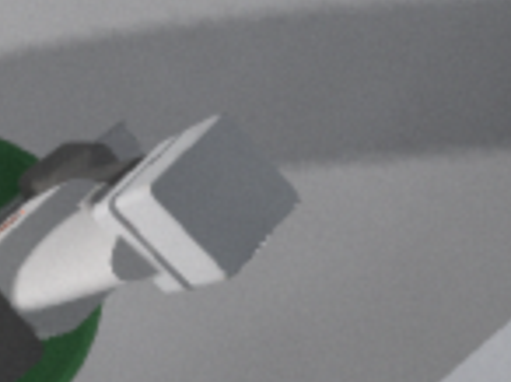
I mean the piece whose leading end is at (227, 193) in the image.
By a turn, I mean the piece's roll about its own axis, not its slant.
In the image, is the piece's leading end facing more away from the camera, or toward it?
toward
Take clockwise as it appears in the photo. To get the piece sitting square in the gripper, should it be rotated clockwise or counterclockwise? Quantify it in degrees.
5 degrees clockwise
